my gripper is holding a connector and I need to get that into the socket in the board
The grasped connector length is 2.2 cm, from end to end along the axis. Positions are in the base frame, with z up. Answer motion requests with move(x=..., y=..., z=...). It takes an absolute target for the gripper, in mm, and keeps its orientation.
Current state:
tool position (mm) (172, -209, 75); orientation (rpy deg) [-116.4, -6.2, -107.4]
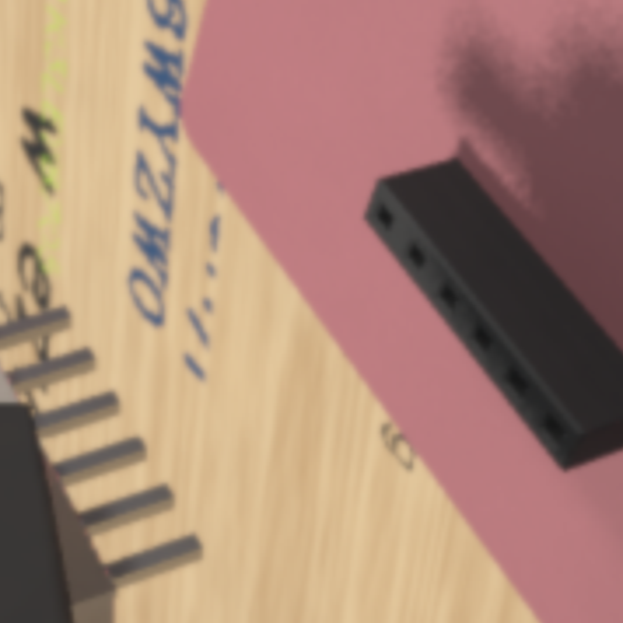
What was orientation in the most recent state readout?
[-116.4, -6.2, -107.4]

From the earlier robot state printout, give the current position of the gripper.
(172, -209, 75)

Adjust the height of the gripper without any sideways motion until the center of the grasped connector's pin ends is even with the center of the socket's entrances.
move(x=172, y=-209, z=43)

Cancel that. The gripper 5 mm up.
move(x=172, y=-209, z=80)
